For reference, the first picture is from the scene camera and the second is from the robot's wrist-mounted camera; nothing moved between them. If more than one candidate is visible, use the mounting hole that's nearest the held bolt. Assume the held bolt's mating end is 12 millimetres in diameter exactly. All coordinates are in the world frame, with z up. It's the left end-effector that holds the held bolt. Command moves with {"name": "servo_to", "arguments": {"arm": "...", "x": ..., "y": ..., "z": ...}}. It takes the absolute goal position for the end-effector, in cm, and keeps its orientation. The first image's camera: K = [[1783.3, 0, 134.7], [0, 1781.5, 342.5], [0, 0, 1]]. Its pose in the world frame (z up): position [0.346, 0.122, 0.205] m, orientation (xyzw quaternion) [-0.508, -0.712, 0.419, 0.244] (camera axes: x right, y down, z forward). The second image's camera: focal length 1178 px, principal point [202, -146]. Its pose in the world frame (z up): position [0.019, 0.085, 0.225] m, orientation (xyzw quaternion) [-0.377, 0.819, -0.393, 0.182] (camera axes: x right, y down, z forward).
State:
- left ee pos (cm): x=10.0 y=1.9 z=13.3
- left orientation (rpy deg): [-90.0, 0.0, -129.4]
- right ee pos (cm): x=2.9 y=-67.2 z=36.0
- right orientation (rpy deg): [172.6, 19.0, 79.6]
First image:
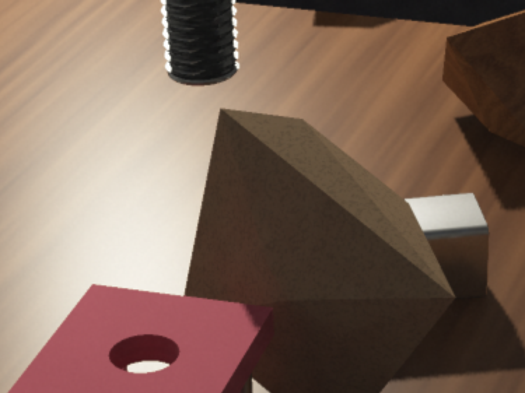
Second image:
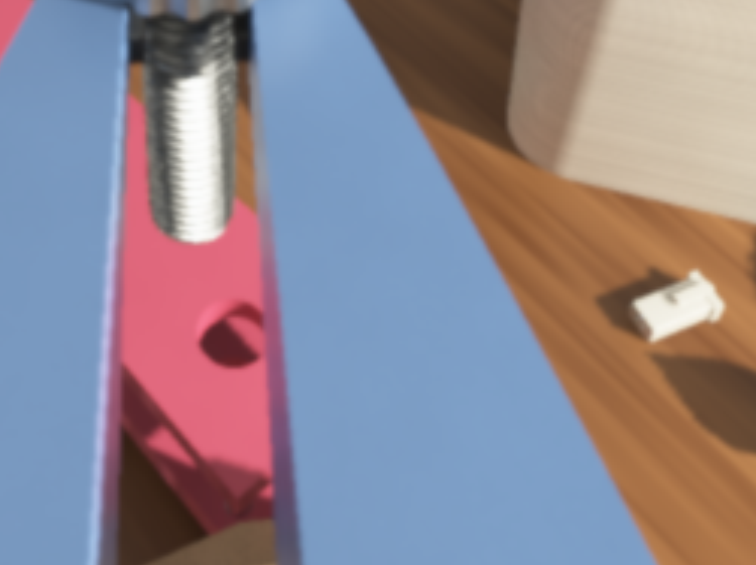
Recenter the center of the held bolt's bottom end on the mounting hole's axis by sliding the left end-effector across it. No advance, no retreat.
{"name": "servo_to", "arguments": {"arm": "left", "x": 10.5, "y": 0.6, "z": 13.3}}
